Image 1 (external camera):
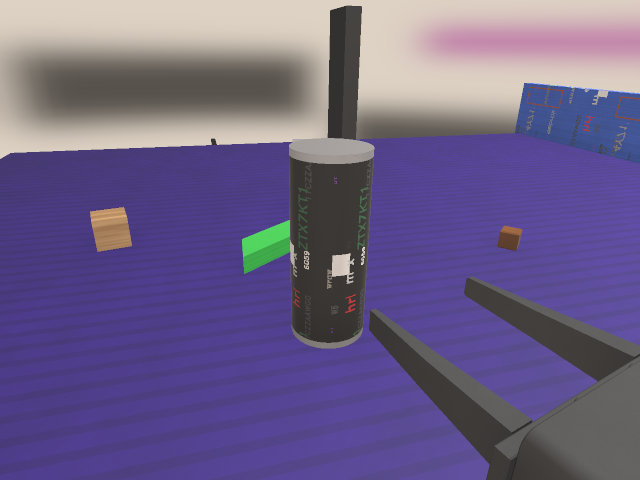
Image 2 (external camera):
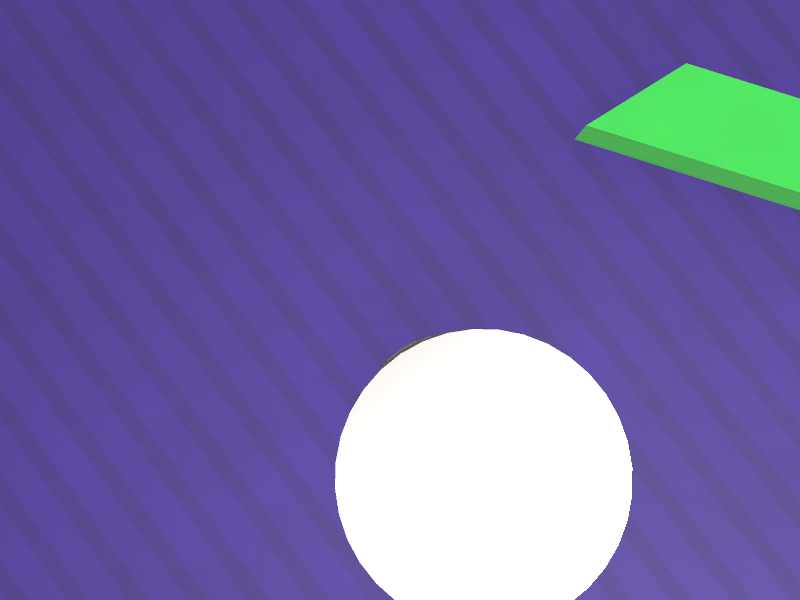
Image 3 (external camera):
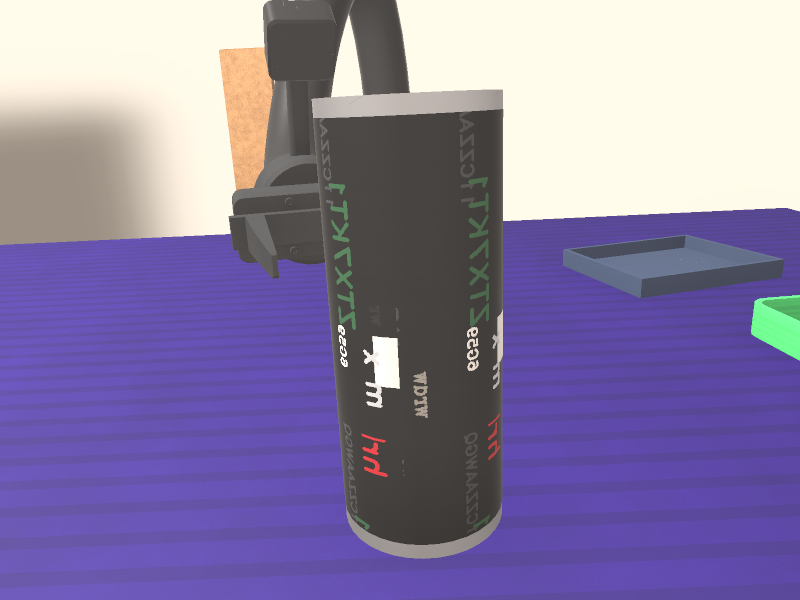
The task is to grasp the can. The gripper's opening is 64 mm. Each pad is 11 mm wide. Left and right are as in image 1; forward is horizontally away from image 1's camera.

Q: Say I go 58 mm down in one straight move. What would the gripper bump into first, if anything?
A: The table
